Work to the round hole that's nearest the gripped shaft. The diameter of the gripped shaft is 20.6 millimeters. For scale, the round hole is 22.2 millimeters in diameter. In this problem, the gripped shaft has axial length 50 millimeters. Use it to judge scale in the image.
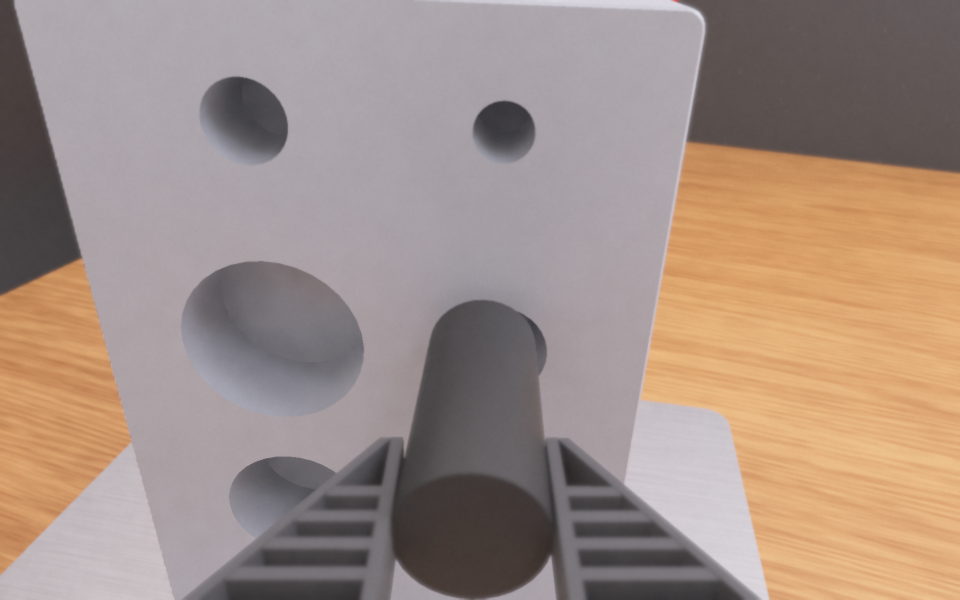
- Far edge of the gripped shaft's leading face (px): (480, 393)

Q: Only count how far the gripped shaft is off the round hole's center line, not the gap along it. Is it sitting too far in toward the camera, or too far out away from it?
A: Too far in toward the camera
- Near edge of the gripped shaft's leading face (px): (484, 299)
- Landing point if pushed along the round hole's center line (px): (483, 329)
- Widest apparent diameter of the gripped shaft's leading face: 106 px
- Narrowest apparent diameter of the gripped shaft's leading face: 93 px
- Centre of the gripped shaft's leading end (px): (482, 348)
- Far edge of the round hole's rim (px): (491, 396)
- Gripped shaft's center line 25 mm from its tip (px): (478, 422)
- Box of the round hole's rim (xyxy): [440, 306, 546, 396]

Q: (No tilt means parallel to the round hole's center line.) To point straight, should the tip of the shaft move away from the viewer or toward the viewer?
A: toward

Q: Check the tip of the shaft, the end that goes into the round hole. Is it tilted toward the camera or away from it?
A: Away from it
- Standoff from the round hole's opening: 0.007 m
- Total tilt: 4°
